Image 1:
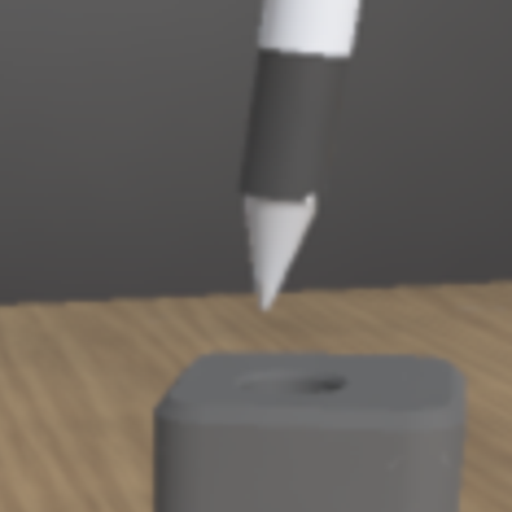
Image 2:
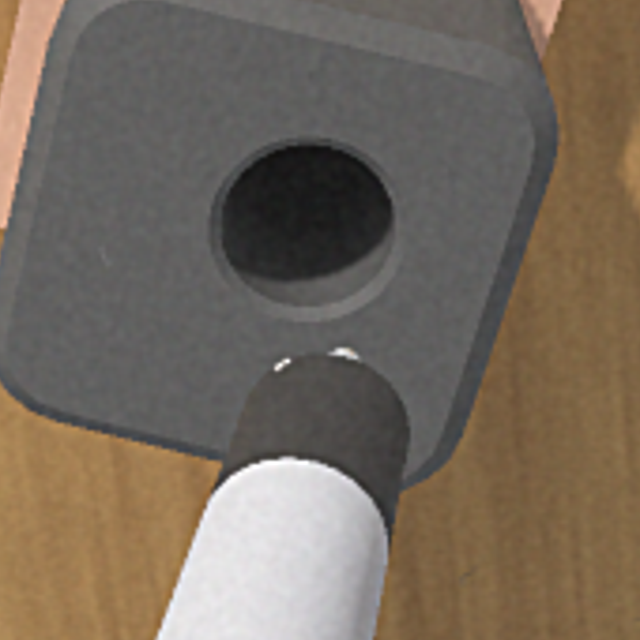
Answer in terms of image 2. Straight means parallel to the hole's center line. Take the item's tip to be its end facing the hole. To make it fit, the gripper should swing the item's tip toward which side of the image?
Left
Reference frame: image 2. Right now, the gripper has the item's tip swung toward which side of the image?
Right
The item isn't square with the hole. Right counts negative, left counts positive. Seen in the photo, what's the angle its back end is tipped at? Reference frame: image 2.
6.3°
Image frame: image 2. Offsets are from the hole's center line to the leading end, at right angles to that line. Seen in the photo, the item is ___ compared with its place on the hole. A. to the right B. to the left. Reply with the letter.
A
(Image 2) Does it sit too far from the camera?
Yes.
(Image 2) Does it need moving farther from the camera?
No.
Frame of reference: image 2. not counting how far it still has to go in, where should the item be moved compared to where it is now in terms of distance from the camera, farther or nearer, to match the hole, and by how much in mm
nearer, 5.9 mm
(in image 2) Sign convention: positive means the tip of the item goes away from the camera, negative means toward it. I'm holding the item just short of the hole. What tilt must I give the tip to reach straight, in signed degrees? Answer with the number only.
-2.4
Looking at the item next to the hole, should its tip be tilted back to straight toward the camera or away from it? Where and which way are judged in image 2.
Its tip should be tilted back toward the camera.
